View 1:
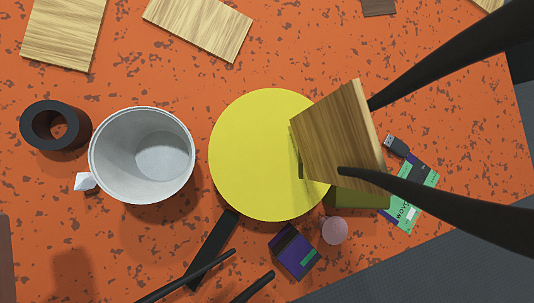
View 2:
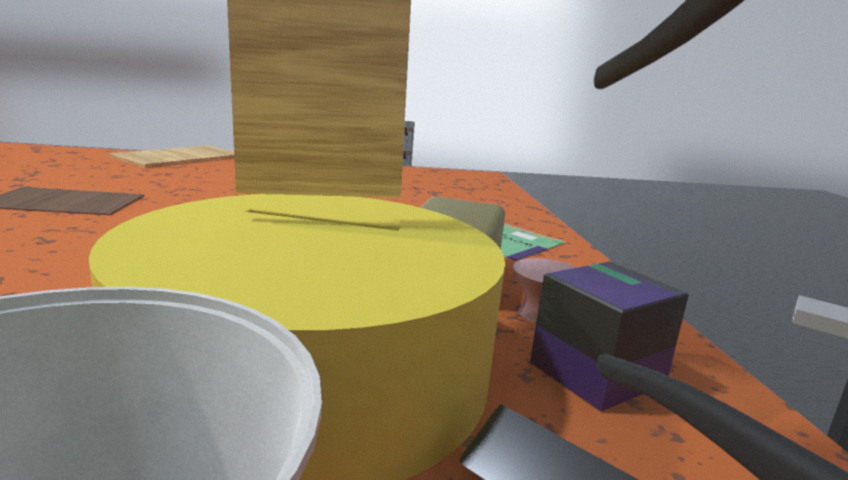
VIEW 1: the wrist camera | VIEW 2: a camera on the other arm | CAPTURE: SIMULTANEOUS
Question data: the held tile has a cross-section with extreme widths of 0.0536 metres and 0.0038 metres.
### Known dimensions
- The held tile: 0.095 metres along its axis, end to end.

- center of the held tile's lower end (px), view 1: (300, 149)
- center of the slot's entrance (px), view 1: (300, 149)
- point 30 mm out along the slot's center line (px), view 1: (314, 147)
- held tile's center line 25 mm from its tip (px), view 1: (311, 147)
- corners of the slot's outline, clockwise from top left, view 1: (297, 119), (302, 119), (303, 179), (298, 179)
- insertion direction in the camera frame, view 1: [-0.20, 0.03, 0.98]
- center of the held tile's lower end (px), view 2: (320, 194)
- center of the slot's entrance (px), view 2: (322, 219)
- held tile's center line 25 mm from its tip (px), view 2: (320, 118)
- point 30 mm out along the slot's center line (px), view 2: (324, 131)
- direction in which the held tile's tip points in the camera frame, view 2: [-0.07, 0.94, 0.32]
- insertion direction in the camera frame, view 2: [-0.08, 0.95, 0.31]
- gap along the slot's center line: 9.7 mm
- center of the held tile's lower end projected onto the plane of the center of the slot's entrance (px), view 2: (319, 222)
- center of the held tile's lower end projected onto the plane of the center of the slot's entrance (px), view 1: (296, 149)

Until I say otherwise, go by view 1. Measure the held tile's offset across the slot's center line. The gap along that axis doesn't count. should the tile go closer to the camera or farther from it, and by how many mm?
farther from the camera, 3.7 mm

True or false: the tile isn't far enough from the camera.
True

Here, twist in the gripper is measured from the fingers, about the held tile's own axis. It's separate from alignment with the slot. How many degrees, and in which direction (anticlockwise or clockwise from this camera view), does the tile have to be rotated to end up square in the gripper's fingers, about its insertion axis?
18°, clockwise

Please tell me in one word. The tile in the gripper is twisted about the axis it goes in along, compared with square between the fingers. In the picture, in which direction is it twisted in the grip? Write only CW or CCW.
CCW

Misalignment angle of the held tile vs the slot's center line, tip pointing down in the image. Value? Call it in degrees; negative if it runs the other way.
1

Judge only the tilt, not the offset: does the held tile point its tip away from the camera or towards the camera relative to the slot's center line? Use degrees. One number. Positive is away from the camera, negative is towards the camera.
1

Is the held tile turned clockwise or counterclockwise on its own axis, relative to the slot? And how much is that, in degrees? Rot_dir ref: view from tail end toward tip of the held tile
17° counterclockwise

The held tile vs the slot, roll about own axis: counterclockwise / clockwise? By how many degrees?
17° counterclockwise
